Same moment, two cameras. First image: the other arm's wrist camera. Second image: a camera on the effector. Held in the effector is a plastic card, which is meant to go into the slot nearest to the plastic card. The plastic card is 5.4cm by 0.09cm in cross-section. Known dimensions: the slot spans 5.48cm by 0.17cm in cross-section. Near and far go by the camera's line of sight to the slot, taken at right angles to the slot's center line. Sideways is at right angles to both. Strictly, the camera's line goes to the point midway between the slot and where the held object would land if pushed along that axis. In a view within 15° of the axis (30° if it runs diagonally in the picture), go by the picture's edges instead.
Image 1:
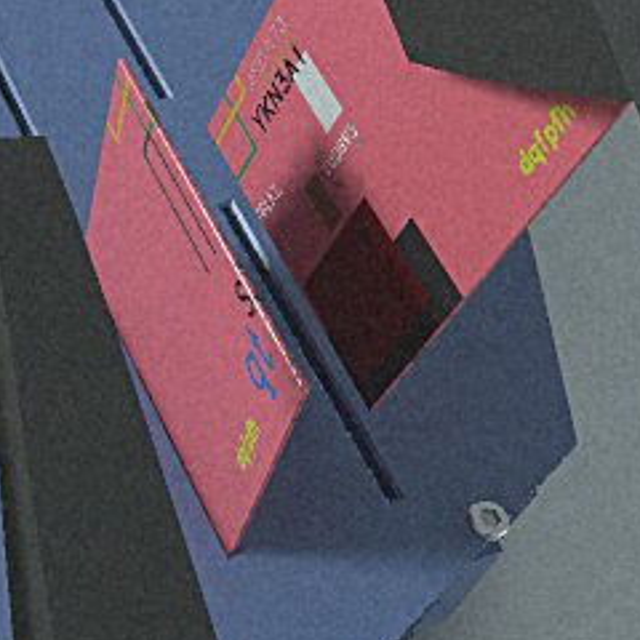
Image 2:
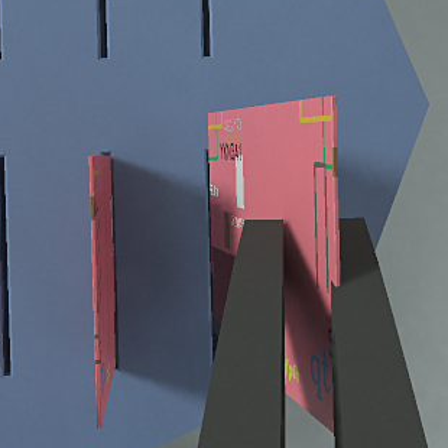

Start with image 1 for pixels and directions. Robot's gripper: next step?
Swing the plastic card's back end 8° left and 7° to the near side, pivoting on its tip. Move the plastic card 7.4 mm right and 6.4 mm to the near side. Then guide it straight in.
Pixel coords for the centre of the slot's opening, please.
(304, 341)
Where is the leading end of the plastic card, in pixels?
(285, 260)
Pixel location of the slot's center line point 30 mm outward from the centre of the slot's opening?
(347, 242)
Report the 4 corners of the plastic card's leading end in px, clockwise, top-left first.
(210, 134), (215, 133), (369, 402), (364, 403)
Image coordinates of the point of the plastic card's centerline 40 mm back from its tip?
(387, 103)
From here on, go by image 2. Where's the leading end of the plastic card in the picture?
(212, 222)
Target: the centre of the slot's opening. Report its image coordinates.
(213, 257)
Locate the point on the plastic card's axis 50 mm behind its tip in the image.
(271, 243)
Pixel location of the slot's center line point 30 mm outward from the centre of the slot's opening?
(220, 272)
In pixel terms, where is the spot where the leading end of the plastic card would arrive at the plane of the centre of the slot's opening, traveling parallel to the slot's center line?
(210, 219)
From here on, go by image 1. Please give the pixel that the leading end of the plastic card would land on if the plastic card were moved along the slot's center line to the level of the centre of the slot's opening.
(273, 291)
